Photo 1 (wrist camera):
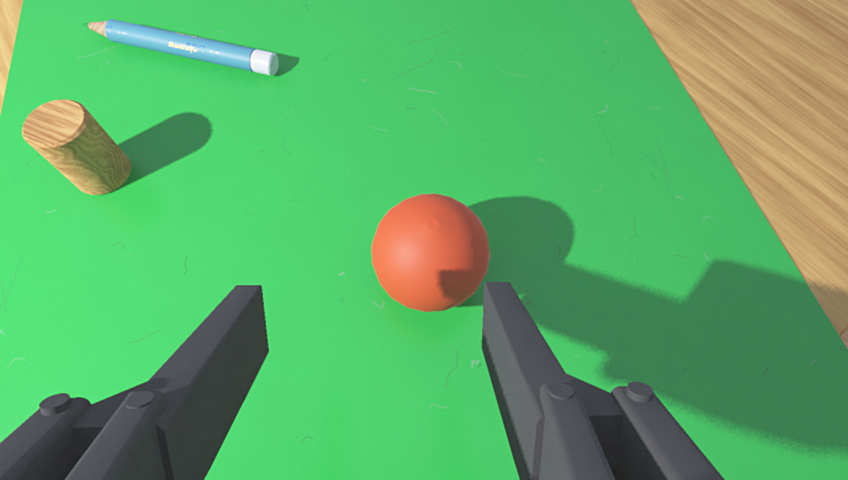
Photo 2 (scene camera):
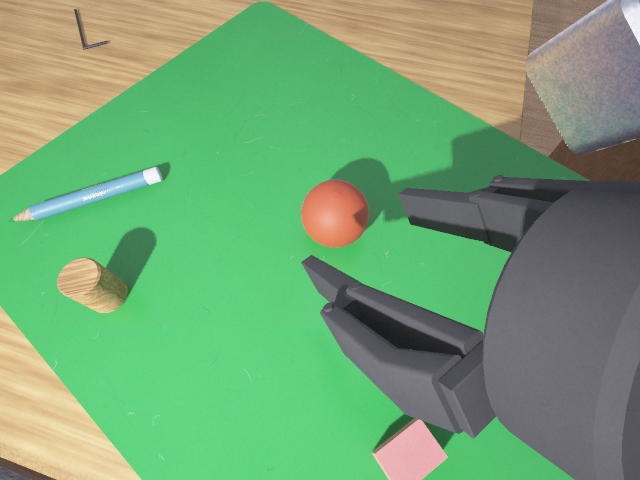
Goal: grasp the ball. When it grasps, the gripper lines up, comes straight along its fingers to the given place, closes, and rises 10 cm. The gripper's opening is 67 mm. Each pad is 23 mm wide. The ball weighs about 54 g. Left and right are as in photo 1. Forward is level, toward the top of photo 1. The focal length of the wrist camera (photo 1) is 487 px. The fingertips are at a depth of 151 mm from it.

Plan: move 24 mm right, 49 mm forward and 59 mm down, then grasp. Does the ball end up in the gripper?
Yes

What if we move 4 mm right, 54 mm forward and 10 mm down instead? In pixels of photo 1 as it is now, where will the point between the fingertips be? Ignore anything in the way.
(395, 189)

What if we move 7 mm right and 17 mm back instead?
(397, 374)

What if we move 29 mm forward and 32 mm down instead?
(383, 272)

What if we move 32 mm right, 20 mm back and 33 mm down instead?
(468, 402)

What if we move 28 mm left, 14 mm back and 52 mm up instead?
(213, 301)

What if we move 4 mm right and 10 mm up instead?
(385, 307)

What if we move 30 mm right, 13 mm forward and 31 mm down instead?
(459, 310)
